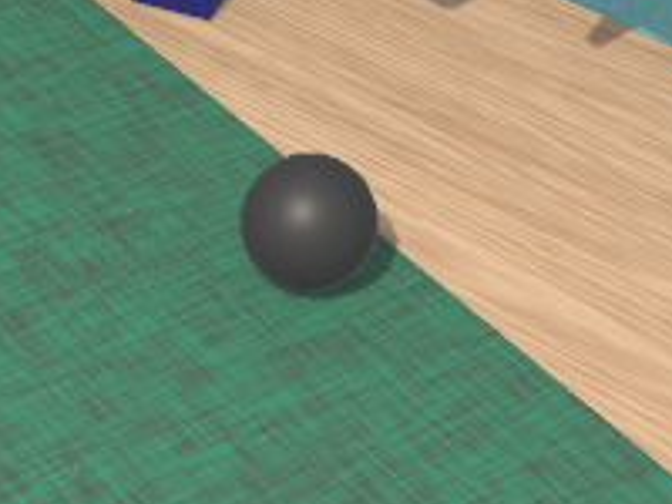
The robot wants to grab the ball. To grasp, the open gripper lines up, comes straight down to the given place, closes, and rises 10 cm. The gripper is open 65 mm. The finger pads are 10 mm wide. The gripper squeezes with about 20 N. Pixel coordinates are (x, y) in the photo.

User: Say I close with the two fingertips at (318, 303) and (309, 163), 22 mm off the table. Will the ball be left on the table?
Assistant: No
